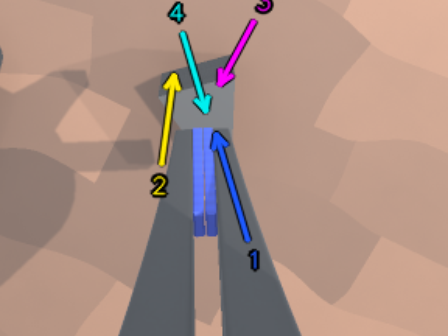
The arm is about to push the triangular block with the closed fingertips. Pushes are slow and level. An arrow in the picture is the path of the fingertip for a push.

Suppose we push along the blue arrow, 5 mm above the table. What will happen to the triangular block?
It slides along with almost no turn.
